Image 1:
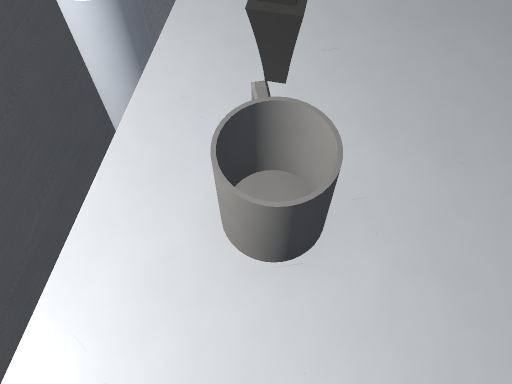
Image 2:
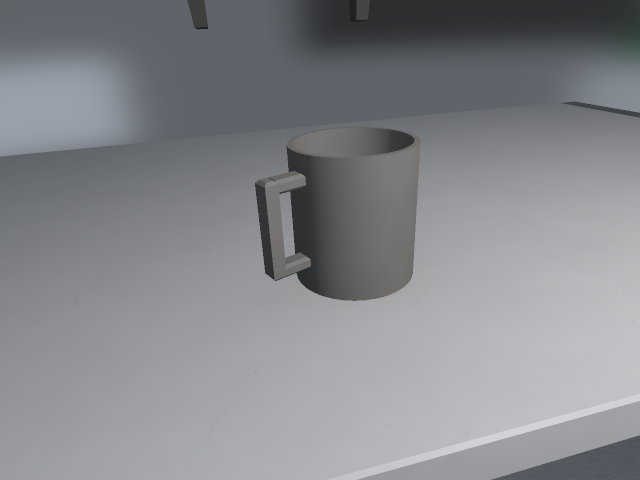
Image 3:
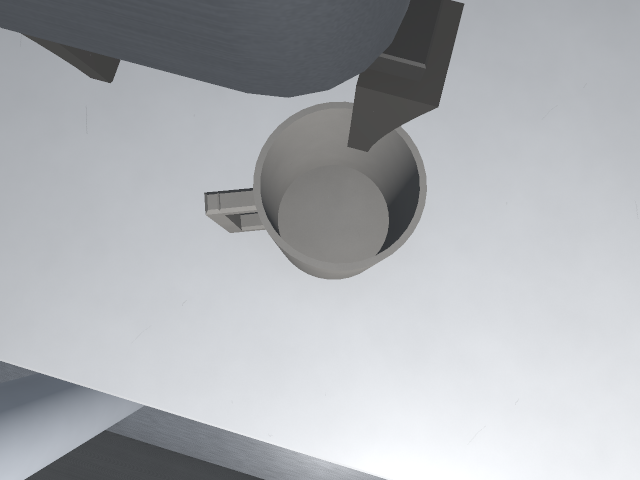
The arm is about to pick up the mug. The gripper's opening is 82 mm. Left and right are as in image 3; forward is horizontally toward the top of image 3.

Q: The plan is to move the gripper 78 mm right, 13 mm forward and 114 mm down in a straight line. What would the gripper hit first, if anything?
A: The mug
